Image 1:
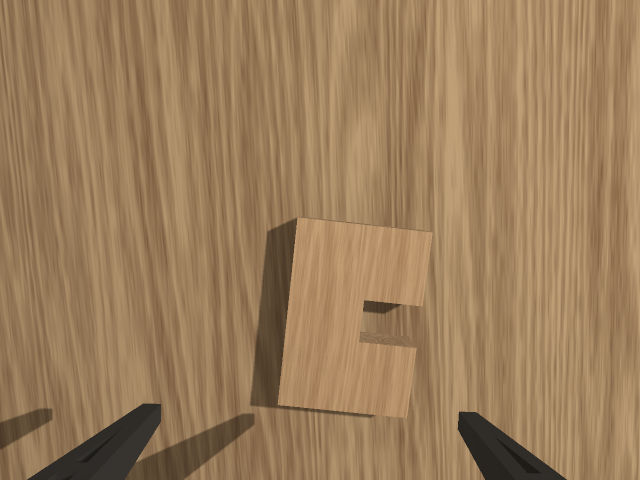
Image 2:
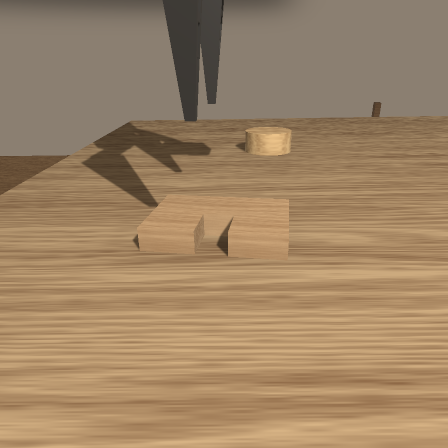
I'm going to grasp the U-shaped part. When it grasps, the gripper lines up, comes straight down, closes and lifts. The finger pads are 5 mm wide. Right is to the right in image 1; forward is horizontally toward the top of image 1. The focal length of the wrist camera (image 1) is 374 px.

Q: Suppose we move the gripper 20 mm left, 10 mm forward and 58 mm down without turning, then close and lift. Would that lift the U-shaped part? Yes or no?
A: No
